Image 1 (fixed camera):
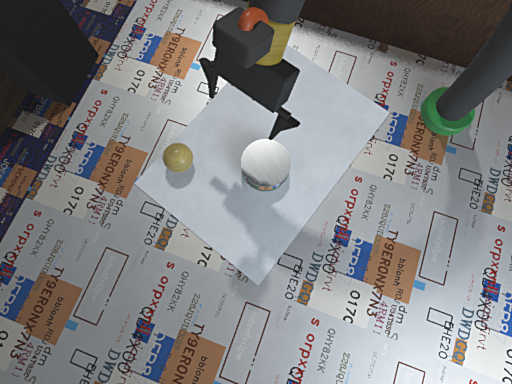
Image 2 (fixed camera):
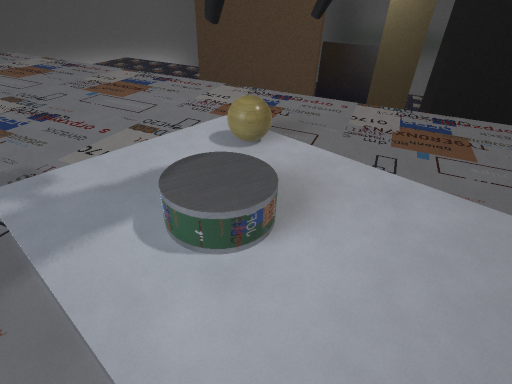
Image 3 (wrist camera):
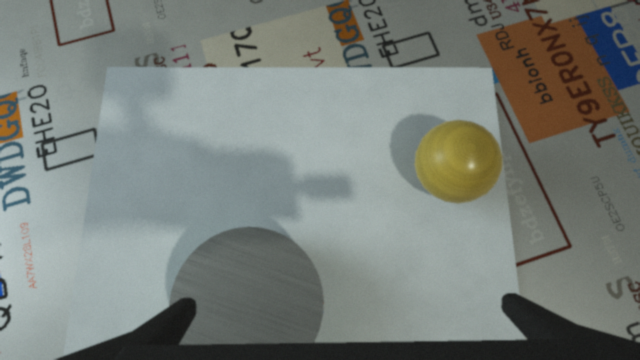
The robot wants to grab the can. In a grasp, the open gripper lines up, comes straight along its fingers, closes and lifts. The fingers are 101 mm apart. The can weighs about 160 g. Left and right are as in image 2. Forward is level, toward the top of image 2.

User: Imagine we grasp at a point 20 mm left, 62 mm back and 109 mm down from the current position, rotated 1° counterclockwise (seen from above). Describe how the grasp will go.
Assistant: A finger catches its edge, and pushes it aside.
